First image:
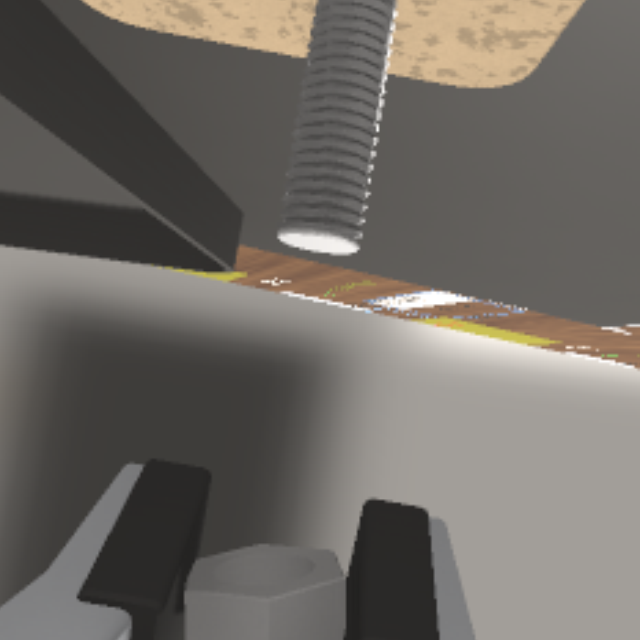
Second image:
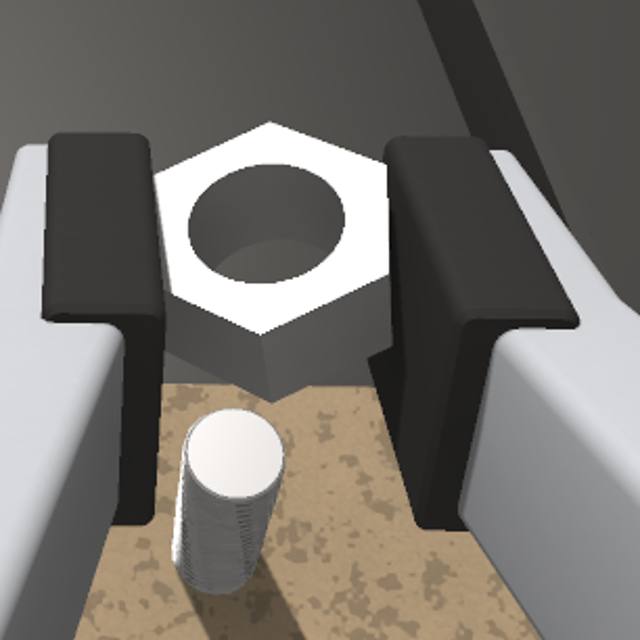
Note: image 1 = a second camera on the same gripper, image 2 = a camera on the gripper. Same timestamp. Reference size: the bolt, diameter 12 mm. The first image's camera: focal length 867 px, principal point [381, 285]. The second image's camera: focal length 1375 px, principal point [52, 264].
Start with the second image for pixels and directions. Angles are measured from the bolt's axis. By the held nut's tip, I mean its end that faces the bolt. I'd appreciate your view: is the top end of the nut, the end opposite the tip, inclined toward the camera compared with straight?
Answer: No
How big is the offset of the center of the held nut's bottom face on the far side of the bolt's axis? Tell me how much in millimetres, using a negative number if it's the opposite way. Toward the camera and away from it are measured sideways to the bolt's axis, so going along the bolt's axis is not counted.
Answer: -2.8
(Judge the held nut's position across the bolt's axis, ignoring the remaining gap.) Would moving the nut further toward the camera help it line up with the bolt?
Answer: No
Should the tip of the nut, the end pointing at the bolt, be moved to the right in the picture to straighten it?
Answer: No
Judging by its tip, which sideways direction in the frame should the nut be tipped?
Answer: Left
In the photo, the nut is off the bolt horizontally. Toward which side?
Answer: The right side
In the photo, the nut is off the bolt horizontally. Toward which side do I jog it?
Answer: The left side
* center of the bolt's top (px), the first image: [317, 244]
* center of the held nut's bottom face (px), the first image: [264, 568]
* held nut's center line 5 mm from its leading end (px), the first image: [265, 607]
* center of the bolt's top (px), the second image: [235, 452]
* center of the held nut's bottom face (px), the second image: [276, 296]
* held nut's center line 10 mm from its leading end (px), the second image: [265, 223]
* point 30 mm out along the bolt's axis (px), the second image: [259, 333]
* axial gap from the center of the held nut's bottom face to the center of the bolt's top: 42.9 mm
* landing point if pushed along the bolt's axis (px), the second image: [237, 476]
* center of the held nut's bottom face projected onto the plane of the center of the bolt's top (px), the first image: [317, 239]
